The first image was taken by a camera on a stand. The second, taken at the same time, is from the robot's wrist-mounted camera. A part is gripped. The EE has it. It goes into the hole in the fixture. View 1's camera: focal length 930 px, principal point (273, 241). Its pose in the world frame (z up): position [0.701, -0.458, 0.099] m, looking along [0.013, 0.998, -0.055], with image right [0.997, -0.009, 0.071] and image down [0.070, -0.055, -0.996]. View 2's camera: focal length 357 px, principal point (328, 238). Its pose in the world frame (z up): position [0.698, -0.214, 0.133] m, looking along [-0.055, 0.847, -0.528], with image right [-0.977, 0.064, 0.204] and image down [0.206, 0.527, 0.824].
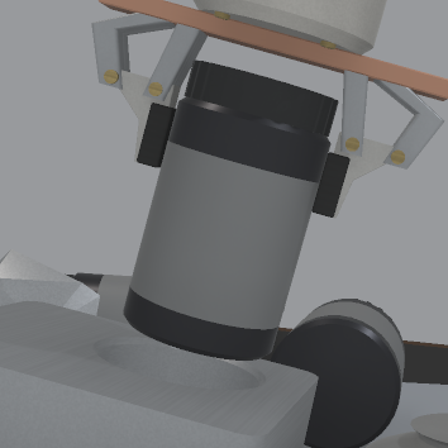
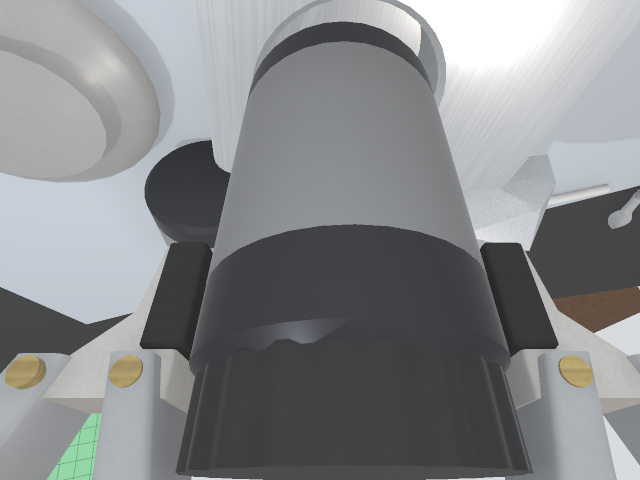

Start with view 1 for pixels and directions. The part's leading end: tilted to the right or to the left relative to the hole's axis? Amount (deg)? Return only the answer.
3° left
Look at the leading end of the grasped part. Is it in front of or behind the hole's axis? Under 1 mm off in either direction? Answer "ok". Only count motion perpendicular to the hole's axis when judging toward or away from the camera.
in front
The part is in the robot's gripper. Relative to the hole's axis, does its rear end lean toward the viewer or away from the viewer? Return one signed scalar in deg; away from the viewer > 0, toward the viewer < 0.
-2
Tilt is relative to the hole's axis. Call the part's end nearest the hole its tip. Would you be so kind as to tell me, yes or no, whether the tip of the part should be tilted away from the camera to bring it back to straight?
No
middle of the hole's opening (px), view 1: (180, 361)
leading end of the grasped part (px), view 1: (196, 335)
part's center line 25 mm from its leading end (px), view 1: (215, 265)
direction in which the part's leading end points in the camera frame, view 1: [-0.27, 0.96, 0.11]
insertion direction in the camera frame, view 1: [-0.21, 0.97, 0.08]
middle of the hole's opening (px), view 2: (349, 99)
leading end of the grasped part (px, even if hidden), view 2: (339, 113)
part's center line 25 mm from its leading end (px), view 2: (341, 174)
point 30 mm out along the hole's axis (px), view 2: (359, 167)
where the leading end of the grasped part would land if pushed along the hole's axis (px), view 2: (336, 91)
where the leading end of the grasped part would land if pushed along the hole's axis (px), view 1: (190, 366)
